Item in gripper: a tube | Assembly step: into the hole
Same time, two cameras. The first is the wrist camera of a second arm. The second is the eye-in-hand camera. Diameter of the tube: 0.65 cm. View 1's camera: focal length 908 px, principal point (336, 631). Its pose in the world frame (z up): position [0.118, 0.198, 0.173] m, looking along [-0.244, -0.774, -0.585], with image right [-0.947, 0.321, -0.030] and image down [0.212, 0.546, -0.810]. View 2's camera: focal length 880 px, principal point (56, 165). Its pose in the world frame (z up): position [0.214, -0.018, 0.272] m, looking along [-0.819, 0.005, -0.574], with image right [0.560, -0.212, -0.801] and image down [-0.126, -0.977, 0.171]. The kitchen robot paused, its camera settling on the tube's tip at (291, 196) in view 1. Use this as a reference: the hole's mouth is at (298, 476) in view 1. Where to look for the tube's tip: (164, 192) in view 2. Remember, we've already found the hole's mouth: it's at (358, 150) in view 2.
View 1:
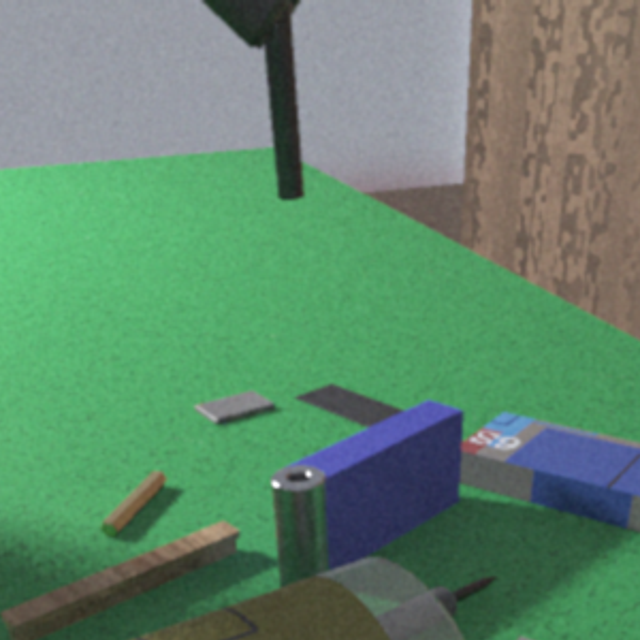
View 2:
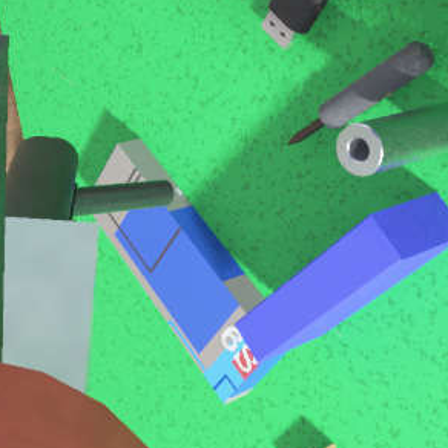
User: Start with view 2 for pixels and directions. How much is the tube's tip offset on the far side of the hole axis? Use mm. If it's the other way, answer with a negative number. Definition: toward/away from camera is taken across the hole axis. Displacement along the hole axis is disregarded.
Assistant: 1.8
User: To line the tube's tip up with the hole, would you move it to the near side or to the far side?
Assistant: near side
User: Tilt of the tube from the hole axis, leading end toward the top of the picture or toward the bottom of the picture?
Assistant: down
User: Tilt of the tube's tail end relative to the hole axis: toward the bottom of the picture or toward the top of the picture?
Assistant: up
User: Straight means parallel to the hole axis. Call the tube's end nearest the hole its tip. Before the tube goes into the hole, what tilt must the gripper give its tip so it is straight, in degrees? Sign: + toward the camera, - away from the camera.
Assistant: +4°
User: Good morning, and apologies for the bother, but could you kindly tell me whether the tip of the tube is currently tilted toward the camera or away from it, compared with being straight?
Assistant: Away
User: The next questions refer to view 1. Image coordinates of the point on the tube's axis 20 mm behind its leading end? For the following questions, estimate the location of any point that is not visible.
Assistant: (283, 101)
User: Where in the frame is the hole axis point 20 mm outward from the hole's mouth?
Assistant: (294, 410)
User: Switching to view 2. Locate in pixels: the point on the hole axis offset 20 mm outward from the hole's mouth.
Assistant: (313, 161)
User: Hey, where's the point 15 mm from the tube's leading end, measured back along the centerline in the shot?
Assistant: (118, 197)
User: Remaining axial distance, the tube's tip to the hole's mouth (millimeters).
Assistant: 73.8 mm
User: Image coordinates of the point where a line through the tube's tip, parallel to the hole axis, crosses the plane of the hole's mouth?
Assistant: (350, 144)
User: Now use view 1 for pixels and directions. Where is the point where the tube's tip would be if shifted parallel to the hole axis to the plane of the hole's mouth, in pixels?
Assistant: (306, 478)
